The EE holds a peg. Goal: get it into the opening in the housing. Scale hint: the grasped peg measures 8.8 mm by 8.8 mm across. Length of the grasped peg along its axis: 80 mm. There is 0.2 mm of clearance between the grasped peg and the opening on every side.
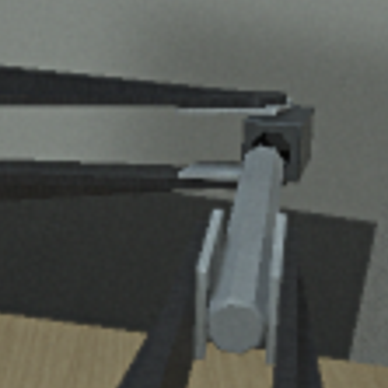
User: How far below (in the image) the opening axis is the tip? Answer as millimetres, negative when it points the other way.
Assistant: 2
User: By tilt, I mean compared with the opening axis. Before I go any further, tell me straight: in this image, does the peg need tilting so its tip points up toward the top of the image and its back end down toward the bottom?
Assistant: No
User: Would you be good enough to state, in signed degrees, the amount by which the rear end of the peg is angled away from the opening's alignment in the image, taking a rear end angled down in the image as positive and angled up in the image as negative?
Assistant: +5°
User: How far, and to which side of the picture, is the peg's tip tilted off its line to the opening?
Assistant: 6° to the left
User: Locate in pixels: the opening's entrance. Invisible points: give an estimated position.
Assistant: (270, 152)
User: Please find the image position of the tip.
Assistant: (263, 165)
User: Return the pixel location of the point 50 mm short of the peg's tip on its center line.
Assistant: (248, 250)
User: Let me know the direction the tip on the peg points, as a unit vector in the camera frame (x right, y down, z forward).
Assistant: [0.10, -0.33, 0.94]
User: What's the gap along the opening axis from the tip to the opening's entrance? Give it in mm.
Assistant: Hard to tell from nearly end-on: probably 0 to 10 mm. A side view would settle it.
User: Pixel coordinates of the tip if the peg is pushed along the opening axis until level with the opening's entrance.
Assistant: (267, 158)
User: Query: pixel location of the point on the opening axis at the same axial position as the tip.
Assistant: (266, 158)
